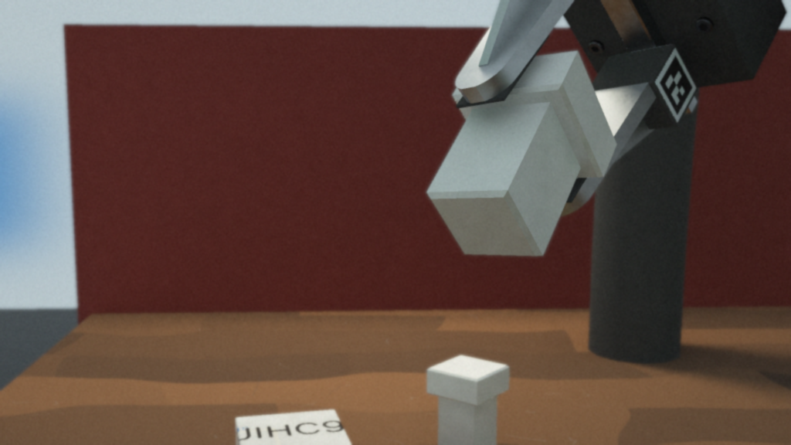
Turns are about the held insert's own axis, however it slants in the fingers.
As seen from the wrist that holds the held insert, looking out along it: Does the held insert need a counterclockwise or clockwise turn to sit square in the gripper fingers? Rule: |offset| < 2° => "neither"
Clockwise
